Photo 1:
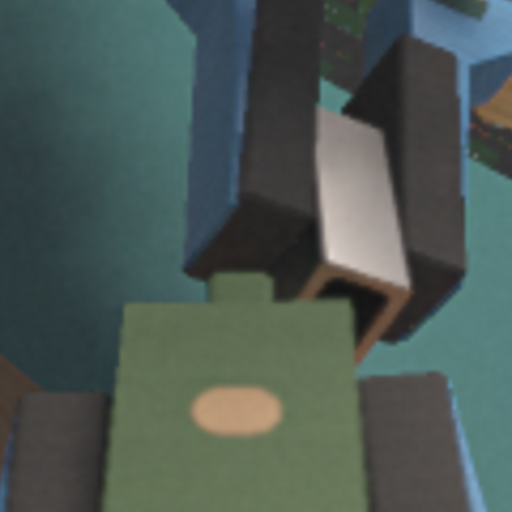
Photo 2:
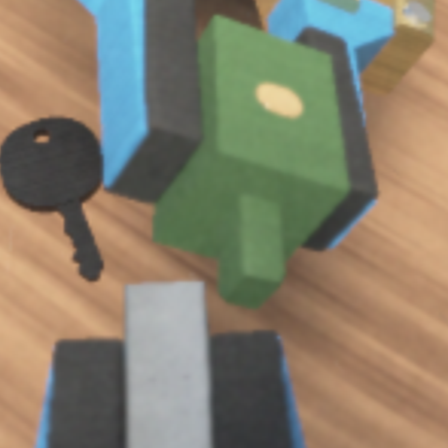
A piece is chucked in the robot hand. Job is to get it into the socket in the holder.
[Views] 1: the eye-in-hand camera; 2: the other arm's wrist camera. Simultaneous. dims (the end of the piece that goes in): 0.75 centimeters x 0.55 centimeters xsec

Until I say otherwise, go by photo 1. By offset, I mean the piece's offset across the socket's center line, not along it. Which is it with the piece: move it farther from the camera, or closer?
Move it farther from the camera, 4.6 mm.

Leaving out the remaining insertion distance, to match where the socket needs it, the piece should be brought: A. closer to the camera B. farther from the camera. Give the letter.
B

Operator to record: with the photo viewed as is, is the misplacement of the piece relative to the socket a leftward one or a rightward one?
Leftward

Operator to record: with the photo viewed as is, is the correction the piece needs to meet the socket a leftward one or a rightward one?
Rightward

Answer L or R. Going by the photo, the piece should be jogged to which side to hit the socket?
R

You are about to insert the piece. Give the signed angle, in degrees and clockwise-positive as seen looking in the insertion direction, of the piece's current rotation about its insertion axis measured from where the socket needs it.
-27°

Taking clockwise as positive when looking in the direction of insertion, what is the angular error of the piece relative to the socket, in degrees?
-27°

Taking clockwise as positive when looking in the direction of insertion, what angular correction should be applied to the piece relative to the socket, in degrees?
27°

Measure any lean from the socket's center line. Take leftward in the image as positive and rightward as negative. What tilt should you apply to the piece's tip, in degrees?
2°
